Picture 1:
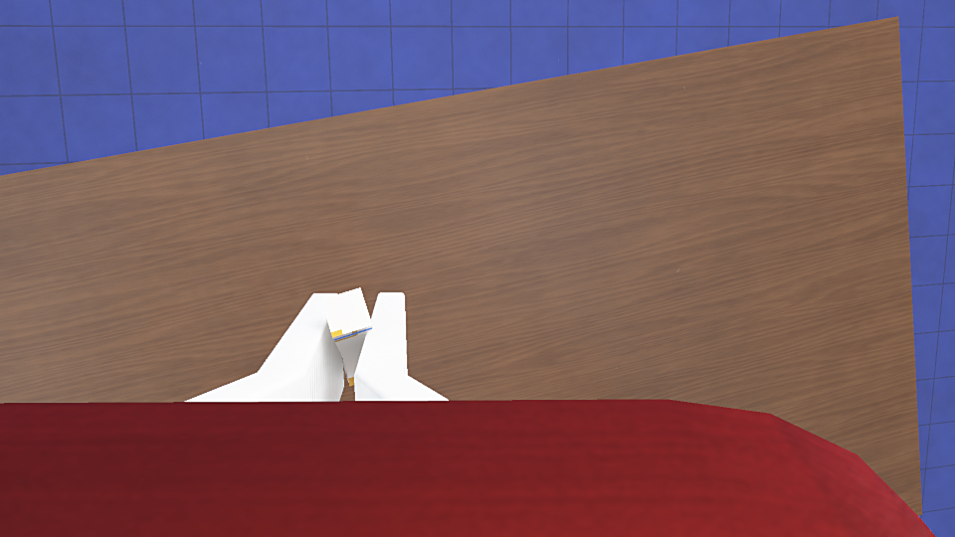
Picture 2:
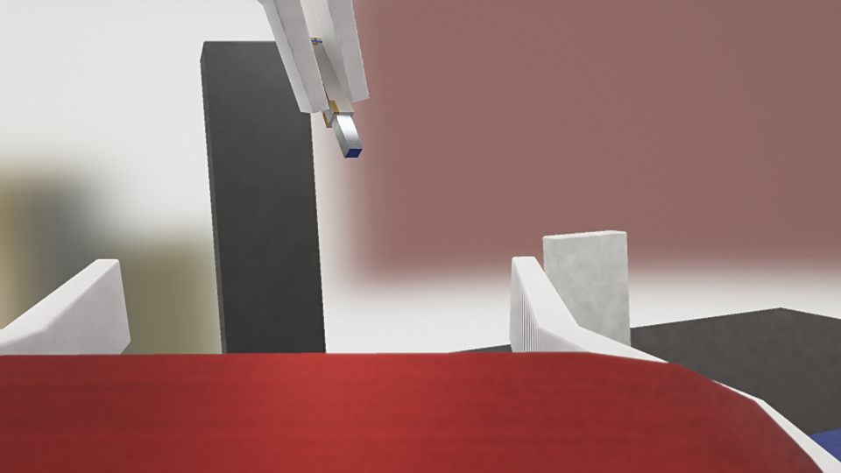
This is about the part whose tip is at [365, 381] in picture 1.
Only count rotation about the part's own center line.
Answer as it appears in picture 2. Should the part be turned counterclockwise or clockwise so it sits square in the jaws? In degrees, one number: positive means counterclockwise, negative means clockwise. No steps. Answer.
19.1
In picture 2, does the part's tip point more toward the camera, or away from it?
toward
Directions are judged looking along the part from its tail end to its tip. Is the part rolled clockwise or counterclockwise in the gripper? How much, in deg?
counterclockwise, 19.1 deg
